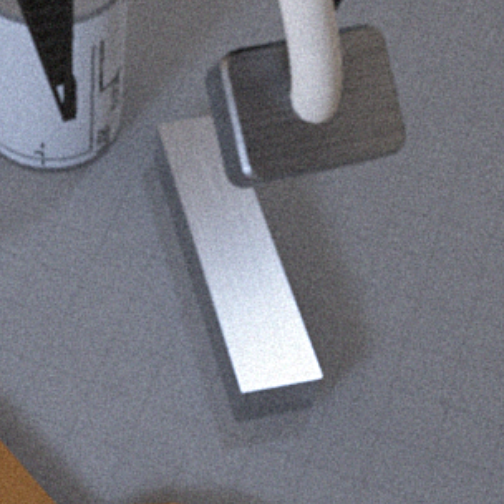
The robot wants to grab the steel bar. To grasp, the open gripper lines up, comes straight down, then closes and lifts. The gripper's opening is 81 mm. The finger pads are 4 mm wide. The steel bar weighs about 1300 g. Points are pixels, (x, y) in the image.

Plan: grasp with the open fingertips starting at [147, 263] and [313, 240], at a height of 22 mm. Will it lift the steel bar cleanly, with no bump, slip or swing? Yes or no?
Yes
